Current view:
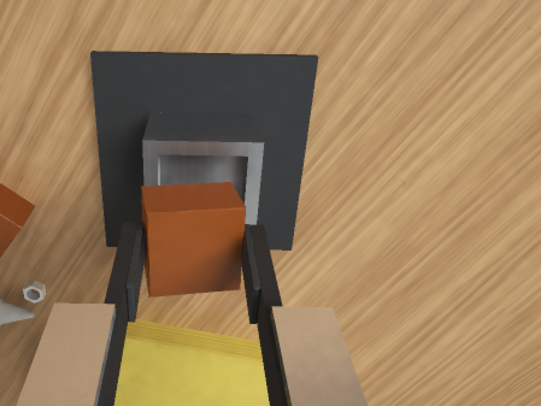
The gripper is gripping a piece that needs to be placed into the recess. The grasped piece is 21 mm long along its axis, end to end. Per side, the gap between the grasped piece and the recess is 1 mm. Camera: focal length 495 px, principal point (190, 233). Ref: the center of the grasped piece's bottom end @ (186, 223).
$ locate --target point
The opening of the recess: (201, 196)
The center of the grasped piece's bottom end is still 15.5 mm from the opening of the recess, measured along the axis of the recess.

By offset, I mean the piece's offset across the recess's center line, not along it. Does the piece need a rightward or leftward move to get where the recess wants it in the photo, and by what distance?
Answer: Rightward, 5.4 mm
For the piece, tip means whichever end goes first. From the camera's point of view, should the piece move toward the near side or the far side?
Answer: Toward the near side.
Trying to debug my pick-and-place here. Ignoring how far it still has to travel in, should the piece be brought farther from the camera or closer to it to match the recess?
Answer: Closer
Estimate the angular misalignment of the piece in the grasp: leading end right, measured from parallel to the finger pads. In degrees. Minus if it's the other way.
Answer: -9
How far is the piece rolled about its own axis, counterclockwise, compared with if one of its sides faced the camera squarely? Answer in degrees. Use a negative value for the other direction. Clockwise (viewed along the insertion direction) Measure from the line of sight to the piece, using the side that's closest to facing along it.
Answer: -17
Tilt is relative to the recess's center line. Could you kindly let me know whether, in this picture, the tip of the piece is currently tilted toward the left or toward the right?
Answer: The tip is tilted toward the left.
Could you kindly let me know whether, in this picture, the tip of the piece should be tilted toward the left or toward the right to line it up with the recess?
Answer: The tip should be tilted toward the right.
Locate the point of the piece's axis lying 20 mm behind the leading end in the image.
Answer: (195, 252)
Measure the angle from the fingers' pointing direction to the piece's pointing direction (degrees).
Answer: 10°
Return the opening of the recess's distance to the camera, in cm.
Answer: 18.4 cm
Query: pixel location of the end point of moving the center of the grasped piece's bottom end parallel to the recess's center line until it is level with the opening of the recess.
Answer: (187, 203)
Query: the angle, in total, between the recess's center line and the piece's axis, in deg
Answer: 10°
